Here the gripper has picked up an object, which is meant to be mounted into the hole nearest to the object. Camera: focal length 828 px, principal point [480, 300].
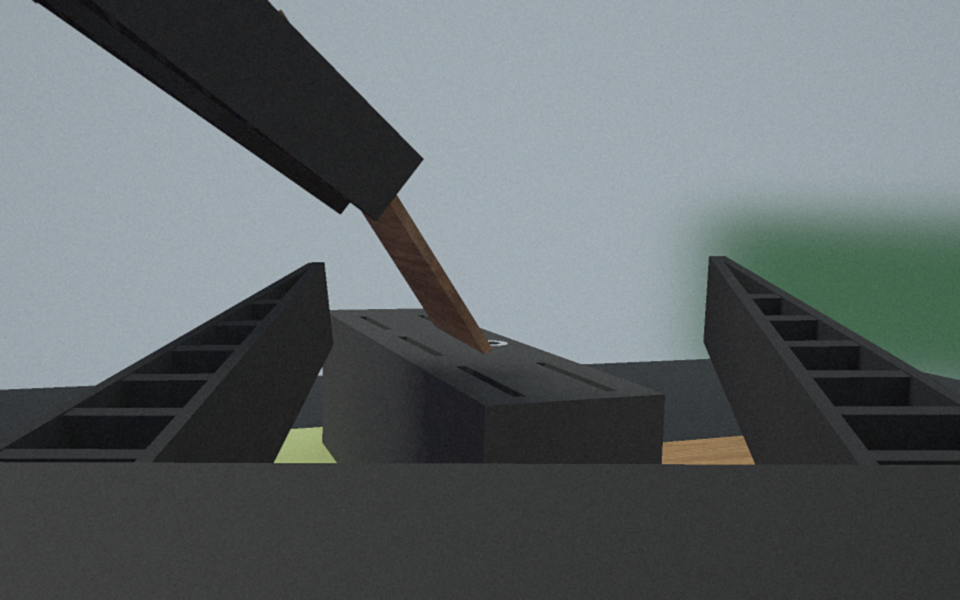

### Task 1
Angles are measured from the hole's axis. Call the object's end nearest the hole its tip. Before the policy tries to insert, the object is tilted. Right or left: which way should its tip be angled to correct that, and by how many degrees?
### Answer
Left, 32 degrees

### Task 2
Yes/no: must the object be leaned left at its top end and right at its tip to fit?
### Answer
no

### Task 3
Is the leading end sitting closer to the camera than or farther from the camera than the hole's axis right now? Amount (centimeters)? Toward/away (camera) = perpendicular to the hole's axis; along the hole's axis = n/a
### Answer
0.49 cm closer

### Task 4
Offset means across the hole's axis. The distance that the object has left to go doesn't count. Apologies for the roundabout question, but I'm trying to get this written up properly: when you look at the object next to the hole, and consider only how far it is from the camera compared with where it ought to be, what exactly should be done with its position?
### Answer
Move it farther from the camera

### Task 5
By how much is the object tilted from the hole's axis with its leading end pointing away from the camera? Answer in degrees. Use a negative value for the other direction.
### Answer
14

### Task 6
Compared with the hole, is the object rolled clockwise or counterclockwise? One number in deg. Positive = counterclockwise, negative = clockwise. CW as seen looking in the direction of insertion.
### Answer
-2

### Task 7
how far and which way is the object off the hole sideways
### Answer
6.6 mm left

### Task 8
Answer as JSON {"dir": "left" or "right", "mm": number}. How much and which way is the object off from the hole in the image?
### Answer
{"dir": "left", "mm": 6.6}
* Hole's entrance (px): [487, 380]
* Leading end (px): [461, 337]
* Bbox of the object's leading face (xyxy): [435, 322, 493, 355]
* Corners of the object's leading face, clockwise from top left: [435, 327], [442, 322], [493, 349], [485, 355]
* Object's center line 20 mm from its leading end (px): [418, 269]
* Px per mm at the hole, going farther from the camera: 0.8
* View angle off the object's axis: 72°
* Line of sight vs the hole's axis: 79°
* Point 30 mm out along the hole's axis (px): [490, 259]
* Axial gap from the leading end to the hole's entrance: 1.13 cm
